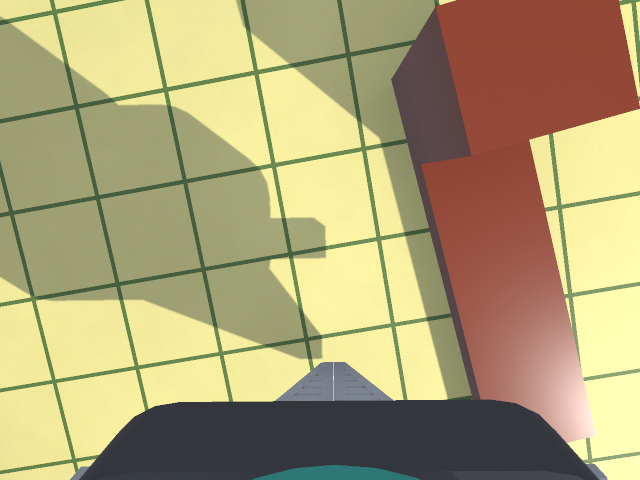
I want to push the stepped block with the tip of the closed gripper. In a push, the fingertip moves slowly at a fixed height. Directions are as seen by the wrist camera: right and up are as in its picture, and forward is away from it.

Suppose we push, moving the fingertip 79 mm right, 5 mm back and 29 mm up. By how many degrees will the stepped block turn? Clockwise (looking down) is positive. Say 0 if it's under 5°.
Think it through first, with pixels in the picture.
The push goes from (333, 374) to (570, 292).
In the picture, it goes mostly right.
The center of mass is at (492, 190). Projected to the push's height, it's at (479, 189).
The push's line passes below the center of mass.
Pushing right, below the center of mass, turns it counterclockwise.
Answer: -36
